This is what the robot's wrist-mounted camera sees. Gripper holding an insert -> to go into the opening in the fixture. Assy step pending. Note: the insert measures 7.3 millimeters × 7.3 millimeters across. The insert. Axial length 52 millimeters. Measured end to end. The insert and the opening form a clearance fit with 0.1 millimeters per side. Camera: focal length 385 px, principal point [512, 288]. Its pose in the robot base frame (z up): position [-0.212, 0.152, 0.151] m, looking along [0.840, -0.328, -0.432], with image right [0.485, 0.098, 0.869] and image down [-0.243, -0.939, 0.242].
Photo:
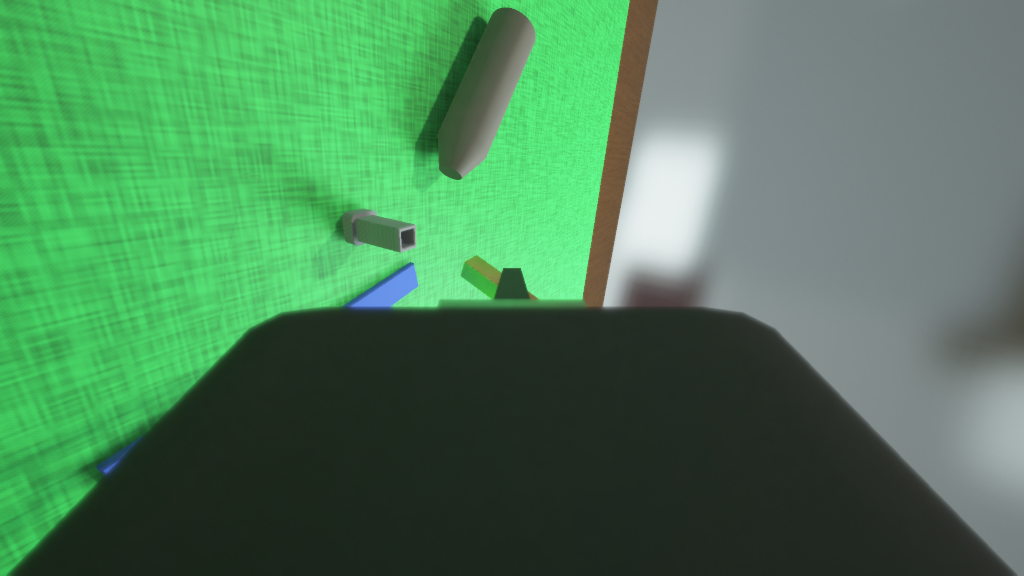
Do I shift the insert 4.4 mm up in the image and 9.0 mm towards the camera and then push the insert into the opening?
No. That move goes the wrong way. Tilt the insert's tail end 19° up in the image and 7° towards the camera, pivoting on its leading end. Roll it 8° clockwise, as seen from its tail end. Move the insert 4.4 mm up in the image and 9.0 mm away from the camera. Then slide it straight in.
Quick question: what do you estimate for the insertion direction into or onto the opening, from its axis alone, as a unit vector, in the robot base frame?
[0.00, 0.00, -1.00]
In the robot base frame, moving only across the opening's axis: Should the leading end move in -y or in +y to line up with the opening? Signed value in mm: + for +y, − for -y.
1.3
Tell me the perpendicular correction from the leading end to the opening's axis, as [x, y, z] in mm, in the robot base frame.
[9.9, 1.3, 0.0]
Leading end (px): [468, 265]
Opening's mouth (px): [408, 238]
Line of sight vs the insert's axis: 66°
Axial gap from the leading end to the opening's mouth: 39.1 mm
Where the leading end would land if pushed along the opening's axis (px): [391, 244]
